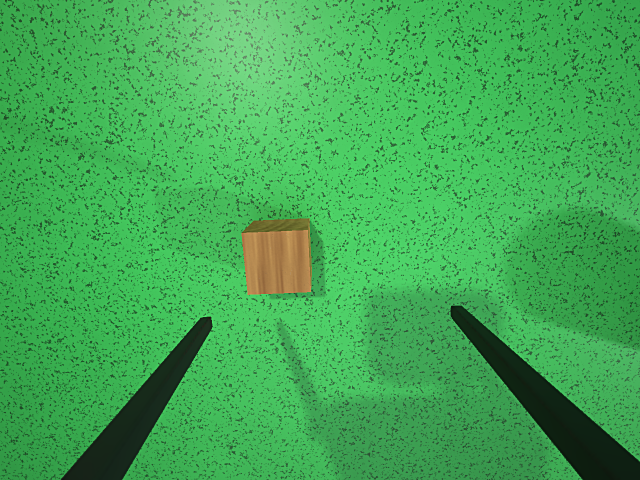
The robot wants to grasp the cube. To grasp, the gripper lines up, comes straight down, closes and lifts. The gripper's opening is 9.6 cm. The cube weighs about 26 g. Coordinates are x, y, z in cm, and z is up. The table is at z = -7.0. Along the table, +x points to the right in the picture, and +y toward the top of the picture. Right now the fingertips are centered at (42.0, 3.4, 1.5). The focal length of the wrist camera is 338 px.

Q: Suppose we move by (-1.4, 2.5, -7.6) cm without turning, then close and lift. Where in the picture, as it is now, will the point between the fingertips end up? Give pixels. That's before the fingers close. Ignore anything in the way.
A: (303, 220)

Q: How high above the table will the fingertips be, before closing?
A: 0.8 cm

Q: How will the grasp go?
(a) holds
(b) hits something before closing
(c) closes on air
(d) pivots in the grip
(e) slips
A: e

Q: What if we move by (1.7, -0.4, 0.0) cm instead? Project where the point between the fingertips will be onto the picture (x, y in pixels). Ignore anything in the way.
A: (372, 324)

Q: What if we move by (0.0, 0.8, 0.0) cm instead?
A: (331, 296)

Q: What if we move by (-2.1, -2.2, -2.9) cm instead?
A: (286, 331)

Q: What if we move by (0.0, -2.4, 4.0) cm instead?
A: (335, 449)

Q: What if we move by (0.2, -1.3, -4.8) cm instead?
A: (330, 297)

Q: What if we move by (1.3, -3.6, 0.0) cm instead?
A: (359, 393)

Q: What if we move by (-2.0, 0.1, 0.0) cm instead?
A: (282, 314)

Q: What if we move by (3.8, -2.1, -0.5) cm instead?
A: (417, 354)
